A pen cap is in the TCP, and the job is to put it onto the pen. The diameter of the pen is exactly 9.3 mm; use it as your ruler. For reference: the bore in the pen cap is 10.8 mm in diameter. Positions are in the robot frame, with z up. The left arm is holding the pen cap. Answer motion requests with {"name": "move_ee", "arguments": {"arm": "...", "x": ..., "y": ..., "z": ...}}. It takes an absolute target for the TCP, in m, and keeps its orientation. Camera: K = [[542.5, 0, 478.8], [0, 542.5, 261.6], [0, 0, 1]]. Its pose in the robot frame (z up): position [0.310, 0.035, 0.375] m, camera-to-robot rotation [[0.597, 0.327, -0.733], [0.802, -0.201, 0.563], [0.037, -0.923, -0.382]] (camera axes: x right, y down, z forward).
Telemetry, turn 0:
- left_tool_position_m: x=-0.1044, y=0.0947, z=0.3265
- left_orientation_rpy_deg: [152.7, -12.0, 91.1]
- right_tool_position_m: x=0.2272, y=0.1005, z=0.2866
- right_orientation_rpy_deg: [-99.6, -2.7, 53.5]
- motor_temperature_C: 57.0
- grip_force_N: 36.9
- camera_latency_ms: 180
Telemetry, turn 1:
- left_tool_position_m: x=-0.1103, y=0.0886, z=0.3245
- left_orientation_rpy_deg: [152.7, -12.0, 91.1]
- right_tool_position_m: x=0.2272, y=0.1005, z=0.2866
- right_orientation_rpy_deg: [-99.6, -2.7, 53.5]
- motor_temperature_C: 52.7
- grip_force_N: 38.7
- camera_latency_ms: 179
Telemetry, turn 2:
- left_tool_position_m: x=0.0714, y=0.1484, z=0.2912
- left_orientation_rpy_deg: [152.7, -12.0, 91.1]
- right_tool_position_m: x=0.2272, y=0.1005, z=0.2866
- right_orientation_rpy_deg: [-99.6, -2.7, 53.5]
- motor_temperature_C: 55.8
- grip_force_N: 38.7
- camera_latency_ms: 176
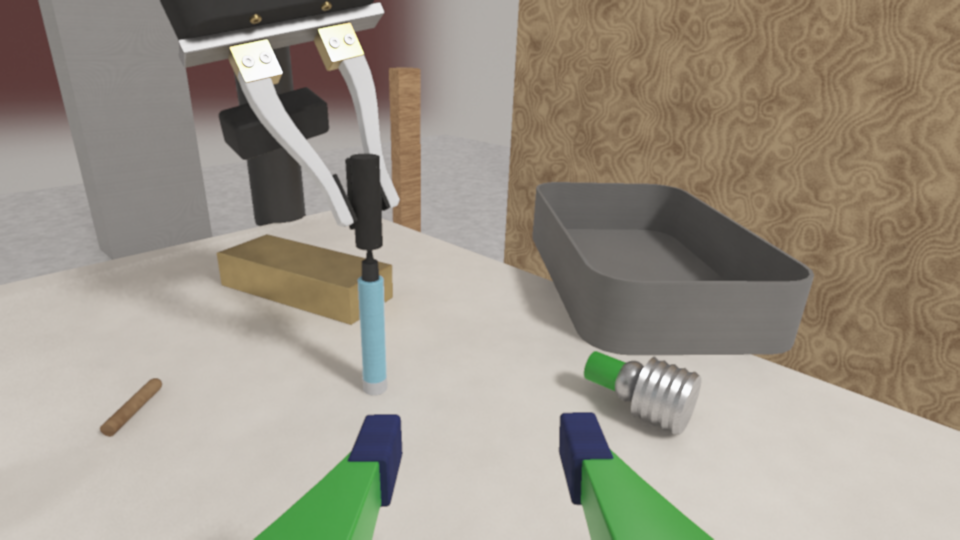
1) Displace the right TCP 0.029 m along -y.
{"name": "move_ee", "arguments": {"arm": "right", "x": 0.2272, "y": 0.0715, "z": 0.2866}}

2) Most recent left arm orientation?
[152.7, -12.0, 91.1]

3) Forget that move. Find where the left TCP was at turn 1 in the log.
x=-0.1103, y=0.0886, z=0.3245

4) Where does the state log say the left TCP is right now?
x=0.0714, y=0.1484, z=0.2912
